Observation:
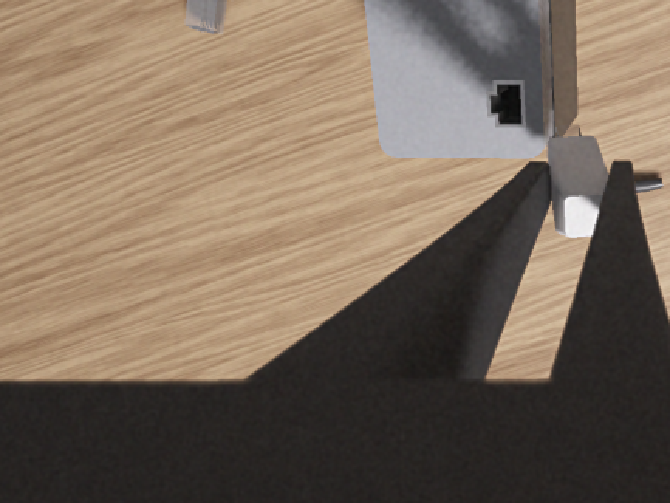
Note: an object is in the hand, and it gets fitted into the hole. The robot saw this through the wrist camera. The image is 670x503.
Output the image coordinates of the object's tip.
[568, 142]

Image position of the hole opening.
[509, 104]

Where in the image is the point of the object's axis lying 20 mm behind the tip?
[574, 169]

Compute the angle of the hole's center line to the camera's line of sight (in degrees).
15

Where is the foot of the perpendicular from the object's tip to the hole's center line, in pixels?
[507, 106]

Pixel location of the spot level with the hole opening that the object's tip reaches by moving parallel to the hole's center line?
[569, 140]

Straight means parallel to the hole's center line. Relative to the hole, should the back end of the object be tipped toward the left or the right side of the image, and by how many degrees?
Toward the left side, 12 degrees

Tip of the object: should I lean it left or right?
Right.

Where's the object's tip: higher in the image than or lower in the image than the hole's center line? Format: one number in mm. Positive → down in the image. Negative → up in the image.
11.1

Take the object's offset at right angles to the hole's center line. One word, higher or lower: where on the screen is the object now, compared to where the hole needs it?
lower

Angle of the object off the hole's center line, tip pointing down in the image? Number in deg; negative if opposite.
-10

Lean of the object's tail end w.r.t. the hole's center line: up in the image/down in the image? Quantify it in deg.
10 degrees down
